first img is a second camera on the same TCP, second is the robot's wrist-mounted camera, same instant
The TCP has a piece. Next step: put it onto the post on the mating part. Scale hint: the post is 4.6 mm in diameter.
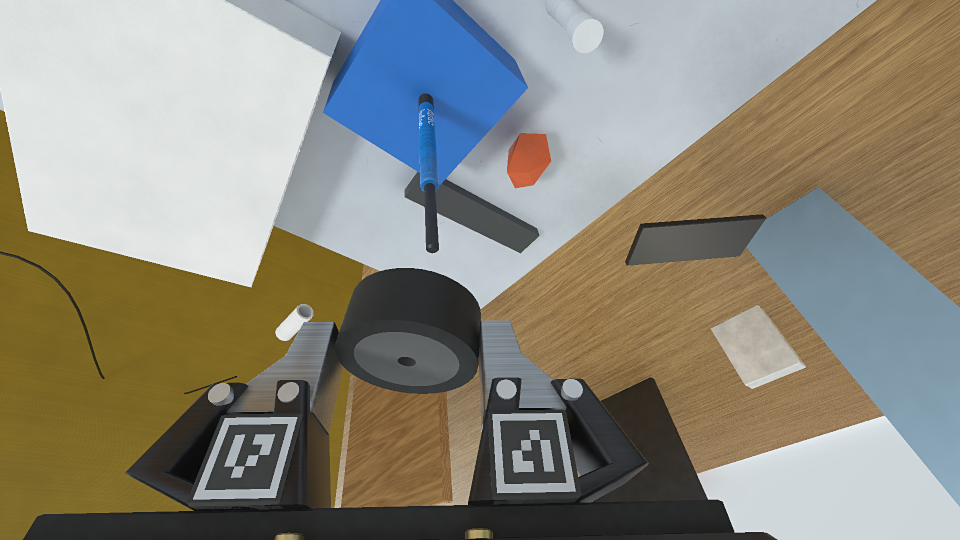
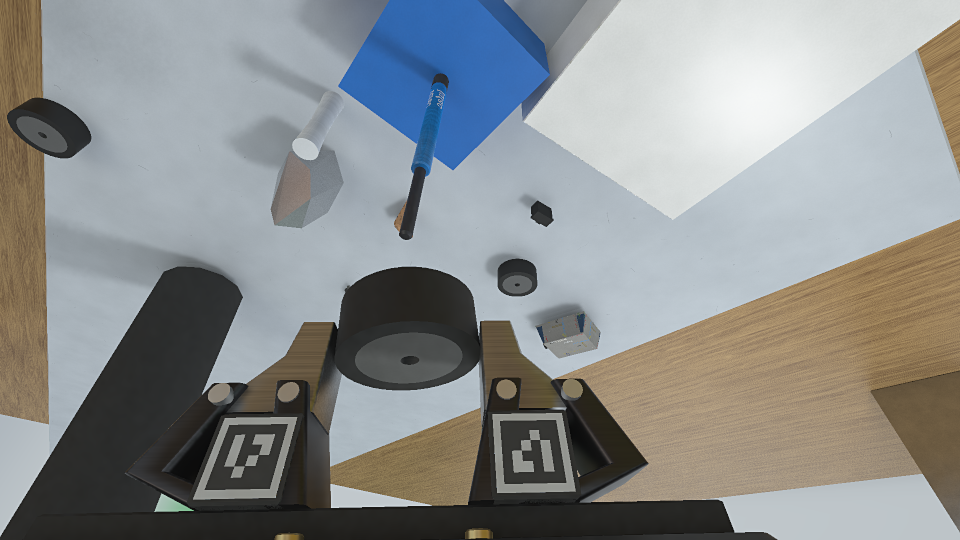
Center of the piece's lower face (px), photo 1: (417, 309)
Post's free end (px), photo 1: (432, 250)
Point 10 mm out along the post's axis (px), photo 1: (433, 271)
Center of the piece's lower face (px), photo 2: (409, 307)
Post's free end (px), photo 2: (405, 236)
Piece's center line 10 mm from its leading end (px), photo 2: (409, 336)
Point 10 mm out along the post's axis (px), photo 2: (400, 259)
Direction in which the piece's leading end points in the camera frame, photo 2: [-0.11, -0.76, 0.64]
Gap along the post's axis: 27 mm
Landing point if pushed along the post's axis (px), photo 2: (421, 242)
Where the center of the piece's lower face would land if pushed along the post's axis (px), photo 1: (416, 246)
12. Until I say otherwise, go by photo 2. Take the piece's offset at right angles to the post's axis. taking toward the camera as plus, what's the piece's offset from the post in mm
-1 mm
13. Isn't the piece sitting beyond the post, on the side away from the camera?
Yes
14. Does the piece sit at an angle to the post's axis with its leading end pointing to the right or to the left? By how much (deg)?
Left, 9°
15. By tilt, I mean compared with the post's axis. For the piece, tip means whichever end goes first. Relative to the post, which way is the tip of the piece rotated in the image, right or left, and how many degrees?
Left, 9 degrees
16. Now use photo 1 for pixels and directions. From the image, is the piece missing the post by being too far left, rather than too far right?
Yes
